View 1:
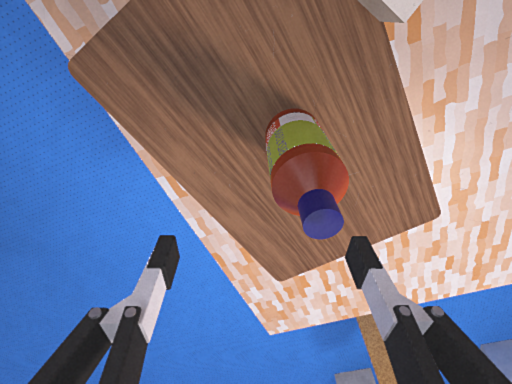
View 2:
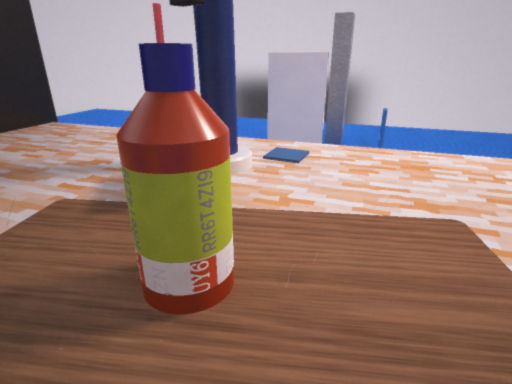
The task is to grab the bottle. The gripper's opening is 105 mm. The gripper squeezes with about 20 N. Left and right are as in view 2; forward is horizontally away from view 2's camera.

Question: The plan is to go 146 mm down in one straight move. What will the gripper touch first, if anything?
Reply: The bottle
